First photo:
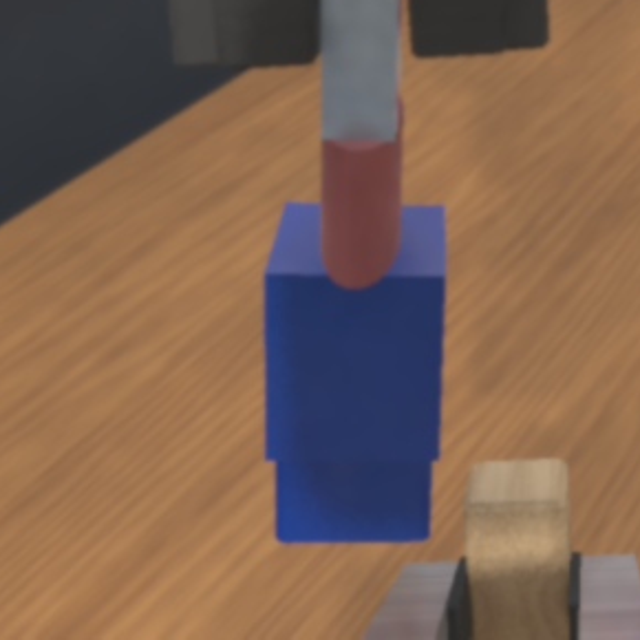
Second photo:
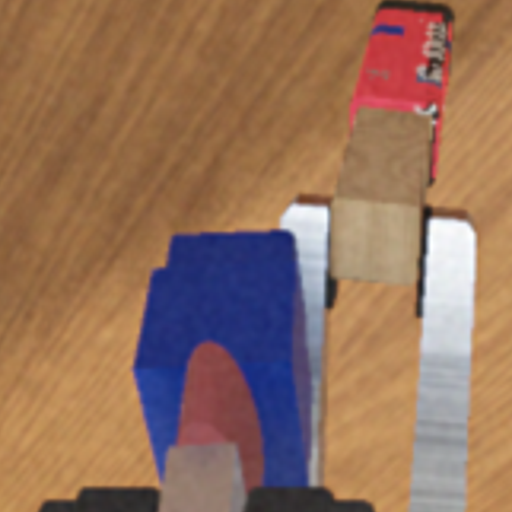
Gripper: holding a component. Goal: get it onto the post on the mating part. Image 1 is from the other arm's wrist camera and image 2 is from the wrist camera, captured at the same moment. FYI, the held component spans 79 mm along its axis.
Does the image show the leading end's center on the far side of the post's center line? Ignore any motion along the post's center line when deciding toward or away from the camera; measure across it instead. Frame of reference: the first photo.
No
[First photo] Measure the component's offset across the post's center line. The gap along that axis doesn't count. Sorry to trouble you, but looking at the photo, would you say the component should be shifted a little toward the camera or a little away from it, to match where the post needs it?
away
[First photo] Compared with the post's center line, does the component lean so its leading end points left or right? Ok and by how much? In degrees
5 degrees left
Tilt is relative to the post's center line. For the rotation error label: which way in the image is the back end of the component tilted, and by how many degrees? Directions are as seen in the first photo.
Right, 5°
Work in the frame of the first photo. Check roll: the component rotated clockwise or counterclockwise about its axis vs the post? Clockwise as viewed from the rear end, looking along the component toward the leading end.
Counterclockwise
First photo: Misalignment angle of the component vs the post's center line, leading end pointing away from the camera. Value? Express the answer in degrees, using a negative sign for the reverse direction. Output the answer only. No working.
6
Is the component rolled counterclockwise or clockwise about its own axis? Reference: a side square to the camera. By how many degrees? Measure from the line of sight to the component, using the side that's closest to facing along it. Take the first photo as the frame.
3 degrees clockwise
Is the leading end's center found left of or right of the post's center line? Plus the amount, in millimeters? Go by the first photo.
19.0 mm left
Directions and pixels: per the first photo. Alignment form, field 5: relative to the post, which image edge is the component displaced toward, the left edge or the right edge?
Left edge
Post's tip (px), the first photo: (516, 480)
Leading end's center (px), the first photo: (356, 500)
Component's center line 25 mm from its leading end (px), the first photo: (360, 305)
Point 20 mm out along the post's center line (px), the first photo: (507, 325)
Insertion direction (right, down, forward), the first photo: [0.04, 0.98, 0.20]
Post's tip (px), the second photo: (373, 245)
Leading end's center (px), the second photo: (241, 283)
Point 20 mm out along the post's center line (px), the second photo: (360, 315)
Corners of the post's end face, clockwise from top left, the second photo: (336, 206), (413, 214), (409, 283), (334, 276)
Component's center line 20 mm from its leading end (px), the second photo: (232, 368)
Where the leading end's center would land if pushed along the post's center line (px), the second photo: (243, 278)
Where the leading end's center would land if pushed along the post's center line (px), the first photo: (358, 514)
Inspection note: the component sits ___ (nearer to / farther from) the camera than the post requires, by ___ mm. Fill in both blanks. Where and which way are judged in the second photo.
Farther from, 11.0 mm
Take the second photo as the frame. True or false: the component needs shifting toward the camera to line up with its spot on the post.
True
